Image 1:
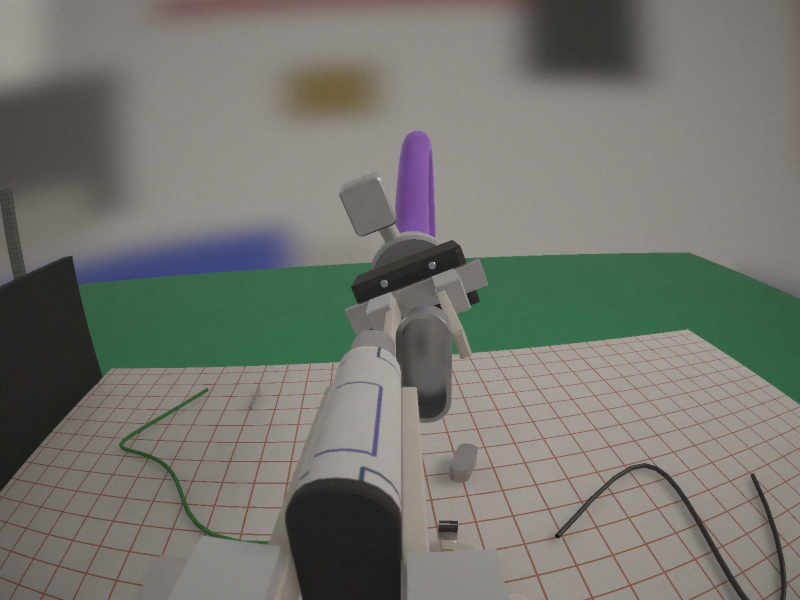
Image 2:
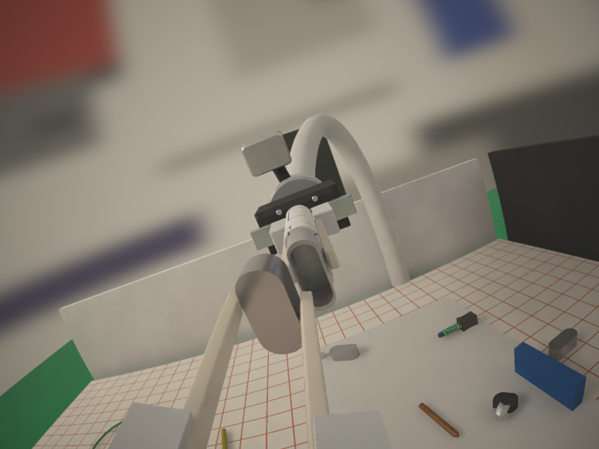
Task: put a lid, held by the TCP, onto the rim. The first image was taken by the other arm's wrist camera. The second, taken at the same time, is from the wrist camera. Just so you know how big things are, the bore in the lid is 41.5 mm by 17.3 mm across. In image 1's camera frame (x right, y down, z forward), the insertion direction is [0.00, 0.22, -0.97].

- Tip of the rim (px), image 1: [374, 381]
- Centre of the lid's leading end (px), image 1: [423, 370]
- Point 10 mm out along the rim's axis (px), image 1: [375, 370]
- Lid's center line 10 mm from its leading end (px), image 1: [425, 362]
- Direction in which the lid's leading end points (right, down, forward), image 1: [-0.12, 0.15, -0.98]
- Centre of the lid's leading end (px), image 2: [275, 295]
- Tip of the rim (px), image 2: [312, 277]
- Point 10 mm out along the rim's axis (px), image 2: [313, 285]
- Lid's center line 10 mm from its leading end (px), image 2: [273, 307]
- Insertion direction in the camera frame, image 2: [-0.03, -0.22, 0.98]
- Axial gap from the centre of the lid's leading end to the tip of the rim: 8.8 mm
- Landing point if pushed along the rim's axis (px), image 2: [276, 288]
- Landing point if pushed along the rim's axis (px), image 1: [425, 379]
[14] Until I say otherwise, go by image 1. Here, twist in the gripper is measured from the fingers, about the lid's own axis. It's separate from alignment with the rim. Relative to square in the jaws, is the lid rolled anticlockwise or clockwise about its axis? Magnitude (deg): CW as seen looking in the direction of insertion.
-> Anticlockwise, 19 deg
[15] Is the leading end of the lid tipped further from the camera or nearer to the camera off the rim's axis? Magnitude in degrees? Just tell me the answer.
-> Nearer, 4 deg
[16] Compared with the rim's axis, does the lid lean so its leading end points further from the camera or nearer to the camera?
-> Nearer
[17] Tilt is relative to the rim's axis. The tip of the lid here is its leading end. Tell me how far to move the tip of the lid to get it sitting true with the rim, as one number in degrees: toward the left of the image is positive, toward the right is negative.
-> -7°
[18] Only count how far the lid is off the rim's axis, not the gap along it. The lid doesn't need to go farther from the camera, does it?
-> Yes, it does.
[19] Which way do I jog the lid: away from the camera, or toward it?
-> away
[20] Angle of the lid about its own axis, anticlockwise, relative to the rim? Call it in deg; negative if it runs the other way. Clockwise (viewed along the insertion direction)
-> -2
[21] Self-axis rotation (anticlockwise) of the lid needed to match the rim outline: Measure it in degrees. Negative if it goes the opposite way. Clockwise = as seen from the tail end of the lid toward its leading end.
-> 2
